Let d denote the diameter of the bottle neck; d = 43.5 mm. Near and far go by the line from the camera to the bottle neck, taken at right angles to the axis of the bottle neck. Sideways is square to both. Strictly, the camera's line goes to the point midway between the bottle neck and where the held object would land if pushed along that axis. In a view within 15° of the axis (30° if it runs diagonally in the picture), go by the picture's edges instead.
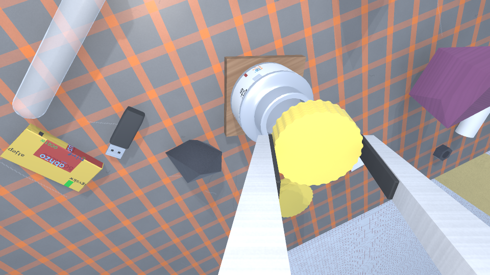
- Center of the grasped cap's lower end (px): [311, 137]
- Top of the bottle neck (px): [289, 121]
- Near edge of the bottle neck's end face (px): [271, 105]
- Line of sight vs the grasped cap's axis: 34°
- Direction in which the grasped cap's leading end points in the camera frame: [0.00, -0.51, 0.86]
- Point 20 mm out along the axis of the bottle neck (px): [302, 134]
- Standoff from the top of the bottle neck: 31 mm
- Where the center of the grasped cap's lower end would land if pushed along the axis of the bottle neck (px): [288, 116]
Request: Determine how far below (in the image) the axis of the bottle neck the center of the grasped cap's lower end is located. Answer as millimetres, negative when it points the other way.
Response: -2
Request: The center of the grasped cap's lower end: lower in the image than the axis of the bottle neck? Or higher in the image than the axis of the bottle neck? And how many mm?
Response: Higher, 2 mm
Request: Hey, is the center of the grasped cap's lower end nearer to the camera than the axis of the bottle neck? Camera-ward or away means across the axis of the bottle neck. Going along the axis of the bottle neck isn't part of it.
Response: Yes
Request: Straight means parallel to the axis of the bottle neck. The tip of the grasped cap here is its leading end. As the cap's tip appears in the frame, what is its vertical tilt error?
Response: Tip tilted up
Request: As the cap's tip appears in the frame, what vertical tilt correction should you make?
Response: Tip tilted down
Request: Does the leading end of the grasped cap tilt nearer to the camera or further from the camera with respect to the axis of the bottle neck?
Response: Further
